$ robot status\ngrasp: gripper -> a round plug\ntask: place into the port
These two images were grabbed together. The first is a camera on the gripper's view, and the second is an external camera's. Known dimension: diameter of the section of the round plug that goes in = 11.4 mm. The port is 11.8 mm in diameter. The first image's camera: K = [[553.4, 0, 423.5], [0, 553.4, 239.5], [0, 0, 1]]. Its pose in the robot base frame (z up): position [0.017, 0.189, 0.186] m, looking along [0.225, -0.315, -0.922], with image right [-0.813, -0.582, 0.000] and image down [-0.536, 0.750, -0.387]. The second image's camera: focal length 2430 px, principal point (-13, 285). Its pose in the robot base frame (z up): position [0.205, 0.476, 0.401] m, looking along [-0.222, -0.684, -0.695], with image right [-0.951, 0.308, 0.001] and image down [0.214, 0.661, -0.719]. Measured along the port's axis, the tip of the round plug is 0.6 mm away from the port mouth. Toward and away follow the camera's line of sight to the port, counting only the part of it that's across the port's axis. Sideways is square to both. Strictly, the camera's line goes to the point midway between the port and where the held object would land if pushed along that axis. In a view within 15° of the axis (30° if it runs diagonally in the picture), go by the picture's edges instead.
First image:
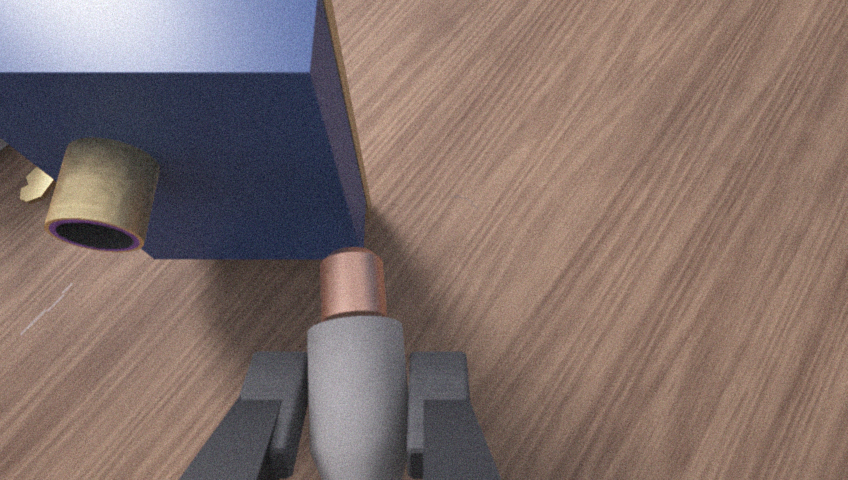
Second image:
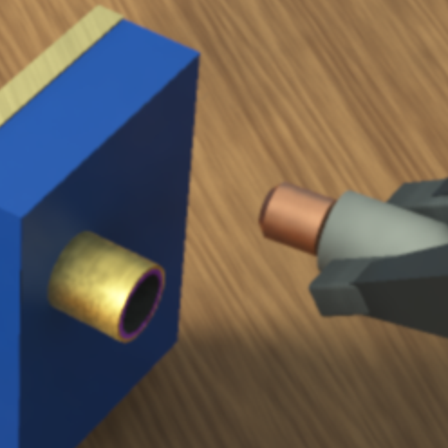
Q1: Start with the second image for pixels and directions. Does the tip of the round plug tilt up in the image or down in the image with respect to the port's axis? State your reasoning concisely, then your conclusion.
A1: Tip at (267, 207)
20 mm back along its center line: (364, 241)
If it were straight, that would be at (359, 250)
The difference has a component of 9.9 px up in the image
At about 5.39 px/mm, that's 9.9 / 5.39 = 1.8 mm
Its tail end leans asin(1.8 / 20) = 5° that way, so its tip points down in the image
Answer: Down
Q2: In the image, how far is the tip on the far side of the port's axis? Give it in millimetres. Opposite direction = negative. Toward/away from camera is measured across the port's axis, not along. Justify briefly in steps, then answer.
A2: The second image: tip at (267, 207), port at (141, 303)
The first image: tip at (351, 255), port at (95, 236)
Let g be the gap along the axis, d the offset away from the second image's camera, and s the offset downward in the second image
s ≈ -26.0 mm
In the second image it looks 13.2 mm out along the axis: 0.93 g + 0.37 d + 0.01 s = 13.2
In the first image it looks 40.2 mm across the axis (right is positive): 0.97 d - 0.24 s = 40.2
Solving: g = 0.5 mm, d = 35.0 mm
Answer: 35.0
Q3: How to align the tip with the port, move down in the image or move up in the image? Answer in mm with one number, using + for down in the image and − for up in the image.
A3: 26.0
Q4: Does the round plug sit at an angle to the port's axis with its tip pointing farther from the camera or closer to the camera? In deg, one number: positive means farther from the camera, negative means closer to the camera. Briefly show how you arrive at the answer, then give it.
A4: Tip at (267, 207)
20 mm back along its center line: (364, 241)
If it were straight, that would be at (359, 250)
The difference has a component of 1.9 px farther from the camera
At about 1.66 px/mm, that's 1.9 / 1.66 = 1.1 mm
Its tail end leans asin(1.1 / 20) = 3° that way, so its tip points closer to the camera
Answer: -3
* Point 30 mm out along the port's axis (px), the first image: (49, 419)
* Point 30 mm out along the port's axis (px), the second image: (286, 376)
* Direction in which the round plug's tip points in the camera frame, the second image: [-0.86, -0.34, 0.38]
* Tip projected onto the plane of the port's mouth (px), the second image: (265, 205)
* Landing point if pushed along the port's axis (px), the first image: (351, 252)
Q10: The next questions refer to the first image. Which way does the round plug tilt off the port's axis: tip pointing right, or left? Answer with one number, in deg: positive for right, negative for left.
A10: -5
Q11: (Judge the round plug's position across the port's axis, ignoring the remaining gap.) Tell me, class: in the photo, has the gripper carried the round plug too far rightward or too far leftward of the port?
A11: It has carried it too far rightward.
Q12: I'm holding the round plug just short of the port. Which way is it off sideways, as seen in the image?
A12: Right.
